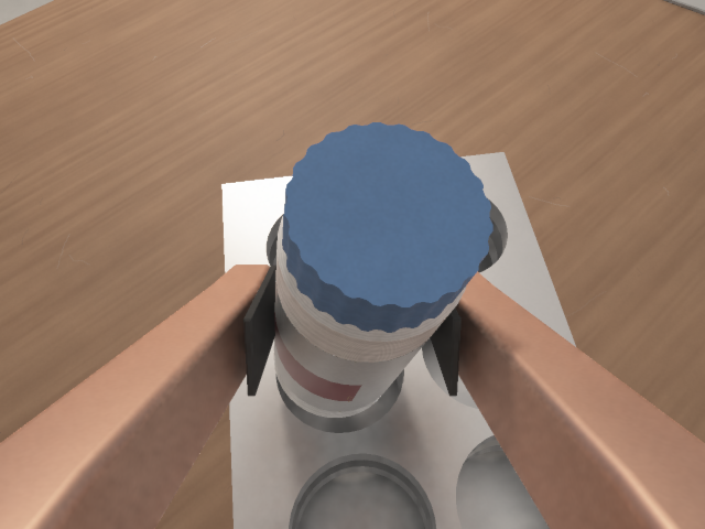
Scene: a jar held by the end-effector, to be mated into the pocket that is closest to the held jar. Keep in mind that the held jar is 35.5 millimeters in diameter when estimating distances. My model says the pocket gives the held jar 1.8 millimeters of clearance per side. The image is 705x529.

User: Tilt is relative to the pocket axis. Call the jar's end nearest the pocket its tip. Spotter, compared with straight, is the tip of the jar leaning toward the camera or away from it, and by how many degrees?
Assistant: Away from the camera, 6.9°

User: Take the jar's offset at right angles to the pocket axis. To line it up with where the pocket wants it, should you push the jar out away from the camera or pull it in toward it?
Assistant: Pull in

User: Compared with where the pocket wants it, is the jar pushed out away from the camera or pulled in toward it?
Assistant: Pushed out

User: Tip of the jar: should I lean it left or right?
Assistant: Right.

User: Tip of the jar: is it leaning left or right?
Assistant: Left.

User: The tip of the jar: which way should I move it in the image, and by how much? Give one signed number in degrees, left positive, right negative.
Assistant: -7.2°

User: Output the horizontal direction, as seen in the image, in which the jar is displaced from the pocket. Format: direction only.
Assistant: left

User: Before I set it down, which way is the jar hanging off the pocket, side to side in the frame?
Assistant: Left
